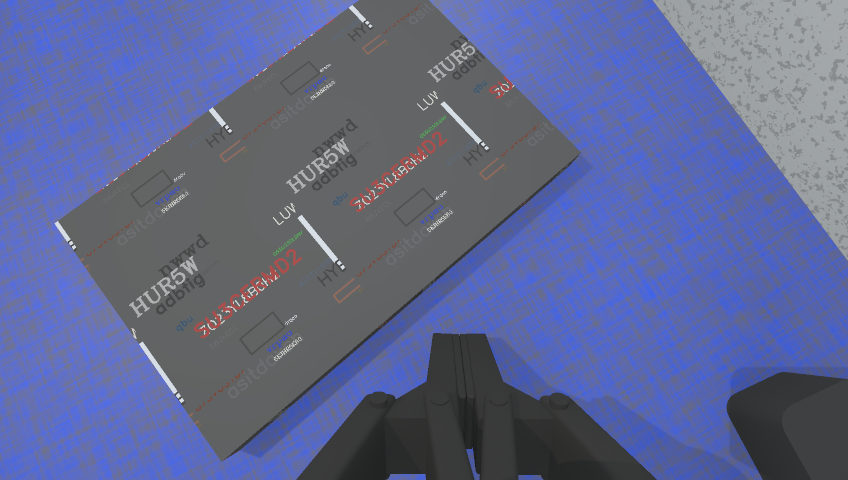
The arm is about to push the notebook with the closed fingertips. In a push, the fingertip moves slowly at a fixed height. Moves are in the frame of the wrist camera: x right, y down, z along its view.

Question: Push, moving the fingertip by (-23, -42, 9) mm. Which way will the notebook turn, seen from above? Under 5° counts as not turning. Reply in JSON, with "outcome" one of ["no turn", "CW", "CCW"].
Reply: {"outcome": "CCW"}

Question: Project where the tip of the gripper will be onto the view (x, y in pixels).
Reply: (390, 231)

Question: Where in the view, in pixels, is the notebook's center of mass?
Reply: (325, 193)

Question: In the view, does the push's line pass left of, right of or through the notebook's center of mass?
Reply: Right of it

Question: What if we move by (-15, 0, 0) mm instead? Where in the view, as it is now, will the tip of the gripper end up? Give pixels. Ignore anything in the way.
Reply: (413, 357)

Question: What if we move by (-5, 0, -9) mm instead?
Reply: (444, 364)

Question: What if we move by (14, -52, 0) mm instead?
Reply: (501, 199)
